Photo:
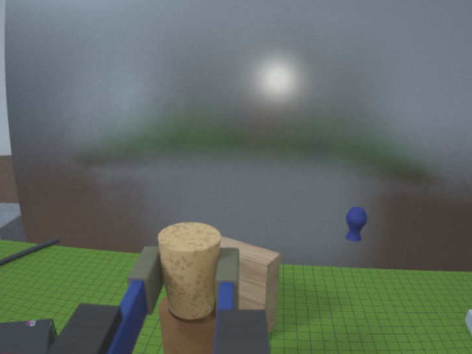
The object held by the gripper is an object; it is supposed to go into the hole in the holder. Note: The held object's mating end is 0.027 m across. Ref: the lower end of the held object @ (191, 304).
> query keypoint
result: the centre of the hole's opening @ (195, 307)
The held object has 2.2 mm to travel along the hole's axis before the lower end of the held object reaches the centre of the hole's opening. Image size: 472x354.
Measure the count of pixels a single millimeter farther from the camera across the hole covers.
1.1
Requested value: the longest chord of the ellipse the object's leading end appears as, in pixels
45 px
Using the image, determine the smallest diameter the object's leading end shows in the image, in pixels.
27 px
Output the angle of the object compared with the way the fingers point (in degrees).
85°
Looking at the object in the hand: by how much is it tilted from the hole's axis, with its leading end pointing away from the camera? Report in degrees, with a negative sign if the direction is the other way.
+3
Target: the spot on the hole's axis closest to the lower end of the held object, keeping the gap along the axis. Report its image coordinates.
(195, 303)
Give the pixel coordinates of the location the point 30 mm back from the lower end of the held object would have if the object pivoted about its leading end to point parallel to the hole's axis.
(188, 252)
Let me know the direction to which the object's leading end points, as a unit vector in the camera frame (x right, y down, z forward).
[-0.06, 0.90, 0.43]
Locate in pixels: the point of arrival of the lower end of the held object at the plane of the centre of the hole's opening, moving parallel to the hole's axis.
(191, 308)
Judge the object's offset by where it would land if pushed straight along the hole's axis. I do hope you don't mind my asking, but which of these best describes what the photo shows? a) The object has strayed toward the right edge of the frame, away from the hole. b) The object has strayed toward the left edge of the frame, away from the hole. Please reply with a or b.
b
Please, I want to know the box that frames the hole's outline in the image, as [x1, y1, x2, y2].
[169, 292, 221, 323]
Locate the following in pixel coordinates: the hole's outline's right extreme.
(221, 305)
